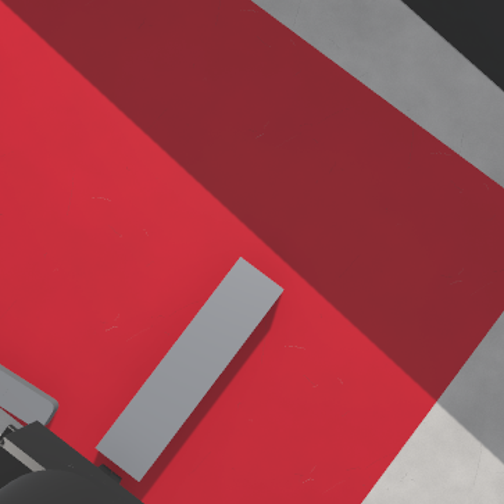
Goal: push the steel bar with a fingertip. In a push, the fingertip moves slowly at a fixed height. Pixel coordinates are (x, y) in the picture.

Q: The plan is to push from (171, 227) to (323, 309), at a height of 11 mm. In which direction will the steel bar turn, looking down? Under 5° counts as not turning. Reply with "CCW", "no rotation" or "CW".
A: CW
